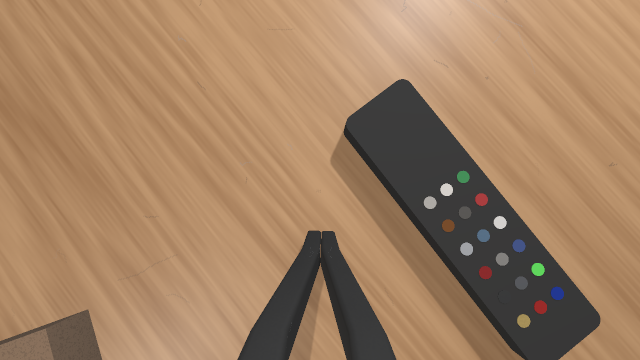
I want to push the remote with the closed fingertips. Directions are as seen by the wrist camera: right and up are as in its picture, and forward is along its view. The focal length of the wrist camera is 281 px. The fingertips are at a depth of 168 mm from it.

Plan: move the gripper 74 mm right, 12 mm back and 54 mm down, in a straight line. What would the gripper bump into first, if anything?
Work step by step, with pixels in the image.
Path of the gripper's tip: (321, 240) to (455, 342)
Height above the table: 7 mm to 14 mm
Nothing is in the way.
Answer: Nothing
